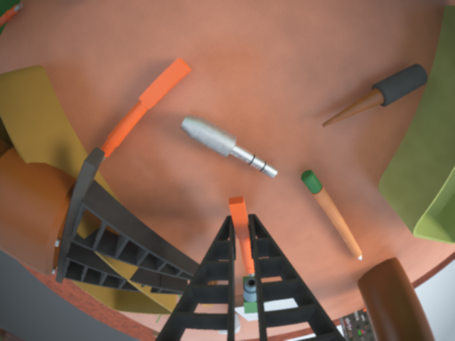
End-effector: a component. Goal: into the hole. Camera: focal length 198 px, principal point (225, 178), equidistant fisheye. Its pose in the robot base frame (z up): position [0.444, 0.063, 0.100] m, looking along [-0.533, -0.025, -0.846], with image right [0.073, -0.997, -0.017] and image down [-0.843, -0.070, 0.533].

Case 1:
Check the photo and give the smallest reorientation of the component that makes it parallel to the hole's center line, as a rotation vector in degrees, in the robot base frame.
[0, -1, -6]

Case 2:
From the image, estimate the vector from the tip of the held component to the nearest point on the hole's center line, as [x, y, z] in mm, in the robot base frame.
[0.0, 0.0, 3.7]

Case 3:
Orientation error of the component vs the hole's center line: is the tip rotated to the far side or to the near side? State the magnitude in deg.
Near side, 0.8°

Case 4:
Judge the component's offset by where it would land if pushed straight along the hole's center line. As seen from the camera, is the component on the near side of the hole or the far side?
far

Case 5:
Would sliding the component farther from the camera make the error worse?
Yes

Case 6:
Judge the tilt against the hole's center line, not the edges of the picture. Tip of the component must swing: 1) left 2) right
1

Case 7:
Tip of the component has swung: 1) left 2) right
2

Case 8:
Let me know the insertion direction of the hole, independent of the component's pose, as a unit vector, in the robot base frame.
[-0.99, -0.17, 0.00]

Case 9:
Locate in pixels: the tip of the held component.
(251, 274)

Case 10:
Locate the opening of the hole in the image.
(251, 282)

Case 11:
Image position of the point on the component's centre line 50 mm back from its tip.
(243, 234)

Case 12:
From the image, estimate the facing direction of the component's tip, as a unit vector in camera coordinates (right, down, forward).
[0.19, 0.84, 0.50]

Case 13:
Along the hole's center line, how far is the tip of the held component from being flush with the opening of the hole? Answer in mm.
8.5 mm

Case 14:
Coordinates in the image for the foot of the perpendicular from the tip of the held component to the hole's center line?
(251, 277)

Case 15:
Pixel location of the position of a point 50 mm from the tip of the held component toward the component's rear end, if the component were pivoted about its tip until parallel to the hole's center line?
(251, 234)

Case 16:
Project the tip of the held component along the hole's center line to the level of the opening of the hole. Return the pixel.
(251, 278)
